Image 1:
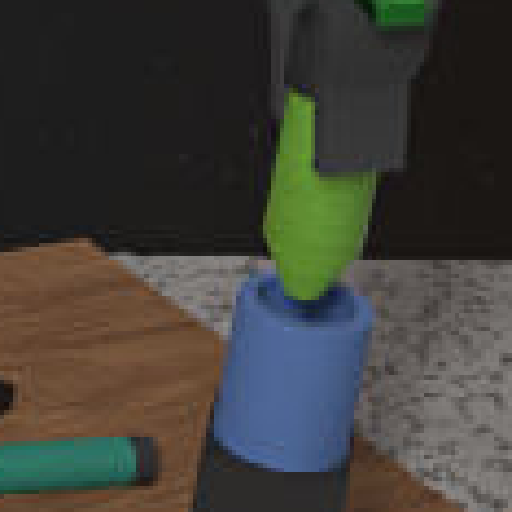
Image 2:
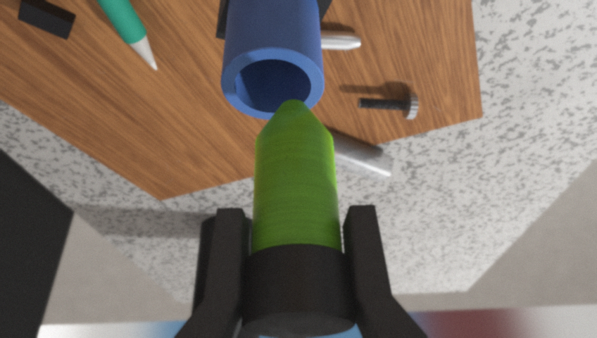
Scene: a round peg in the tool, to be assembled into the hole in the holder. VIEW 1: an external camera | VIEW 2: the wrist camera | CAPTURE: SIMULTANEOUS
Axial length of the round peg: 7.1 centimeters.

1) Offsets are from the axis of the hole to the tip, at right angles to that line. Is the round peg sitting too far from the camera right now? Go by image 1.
No

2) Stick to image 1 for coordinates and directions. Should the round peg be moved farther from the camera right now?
Yes
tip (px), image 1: (302, 292)
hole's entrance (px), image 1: (306, 300)
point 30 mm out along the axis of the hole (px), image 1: (327, 192)
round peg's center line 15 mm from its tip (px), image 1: (313, 237)
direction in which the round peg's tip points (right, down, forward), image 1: [-0.14, 0.94, 0.31]
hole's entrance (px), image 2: (272, 88)
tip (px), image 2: (293, 108)
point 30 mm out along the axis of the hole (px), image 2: (272, 161)
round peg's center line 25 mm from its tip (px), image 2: (294, 170)
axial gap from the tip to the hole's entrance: 6 mm
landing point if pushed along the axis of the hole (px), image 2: (293, 95)
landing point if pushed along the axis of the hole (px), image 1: (298, 312)

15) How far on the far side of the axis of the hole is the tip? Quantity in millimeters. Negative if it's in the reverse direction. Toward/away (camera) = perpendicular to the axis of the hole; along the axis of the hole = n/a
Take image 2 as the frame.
4

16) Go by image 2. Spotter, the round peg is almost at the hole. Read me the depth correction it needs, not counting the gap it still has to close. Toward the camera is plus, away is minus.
+4 mm

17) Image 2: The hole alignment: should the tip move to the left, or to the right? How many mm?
7 mm left

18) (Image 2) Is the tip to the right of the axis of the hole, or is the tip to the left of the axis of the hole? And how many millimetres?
7 mm right
